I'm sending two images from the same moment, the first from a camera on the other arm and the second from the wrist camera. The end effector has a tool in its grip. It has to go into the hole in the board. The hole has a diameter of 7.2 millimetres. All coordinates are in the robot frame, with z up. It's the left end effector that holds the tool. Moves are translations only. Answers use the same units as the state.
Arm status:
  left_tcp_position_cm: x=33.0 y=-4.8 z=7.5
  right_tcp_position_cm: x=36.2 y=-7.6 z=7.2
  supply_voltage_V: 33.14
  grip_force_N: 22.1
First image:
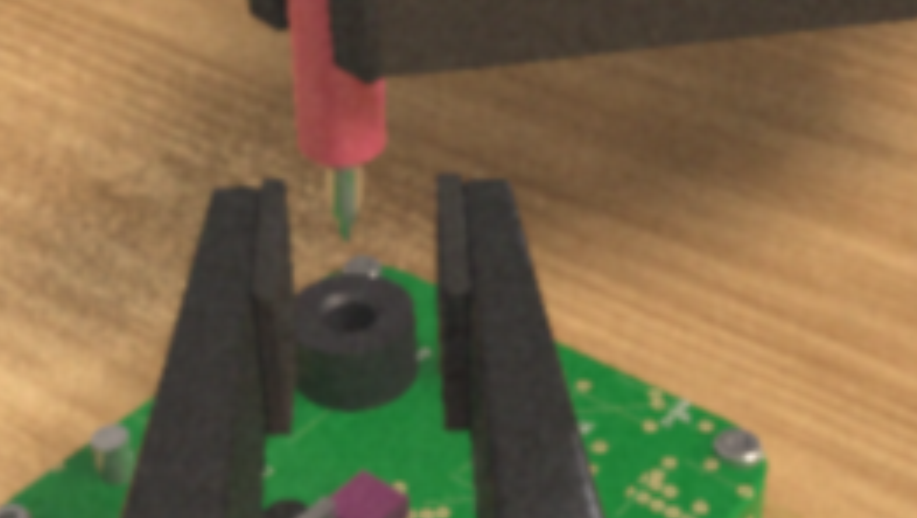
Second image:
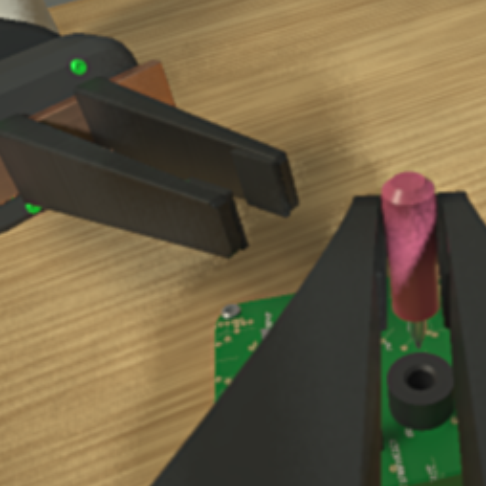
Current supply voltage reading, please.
33.14 V
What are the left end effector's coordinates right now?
x=33.0 y=-4.8 z=7.5
